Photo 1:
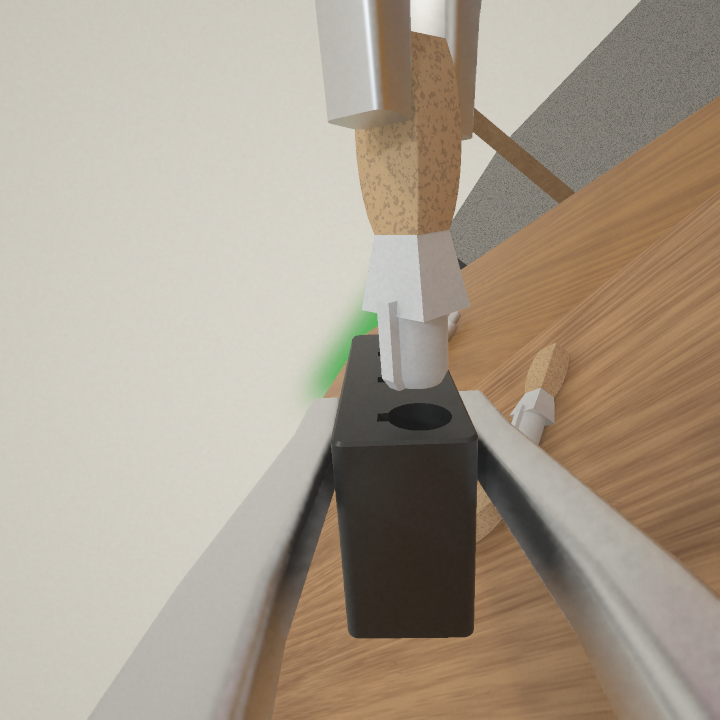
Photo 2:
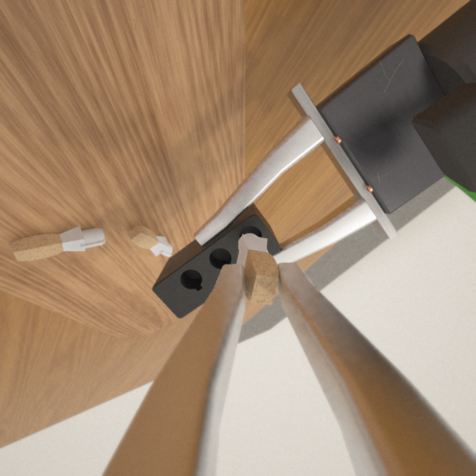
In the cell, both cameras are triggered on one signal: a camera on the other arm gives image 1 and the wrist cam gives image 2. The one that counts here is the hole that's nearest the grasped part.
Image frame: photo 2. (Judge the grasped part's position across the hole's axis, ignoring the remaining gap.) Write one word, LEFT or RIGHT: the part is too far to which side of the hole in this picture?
LEFT
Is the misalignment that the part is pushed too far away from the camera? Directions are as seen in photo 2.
Yes
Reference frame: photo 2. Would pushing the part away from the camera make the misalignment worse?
Yes
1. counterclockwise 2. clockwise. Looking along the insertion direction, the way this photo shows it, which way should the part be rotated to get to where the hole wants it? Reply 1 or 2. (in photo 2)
2
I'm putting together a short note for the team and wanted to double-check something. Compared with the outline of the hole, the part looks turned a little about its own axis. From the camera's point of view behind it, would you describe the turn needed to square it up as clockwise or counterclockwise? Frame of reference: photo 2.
Clockwise
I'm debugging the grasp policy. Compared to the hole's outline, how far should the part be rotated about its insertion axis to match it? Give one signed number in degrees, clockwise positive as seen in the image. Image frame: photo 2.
42°
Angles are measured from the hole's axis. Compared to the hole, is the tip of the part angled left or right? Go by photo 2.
Left.
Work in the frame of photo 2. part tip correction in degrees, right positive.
3
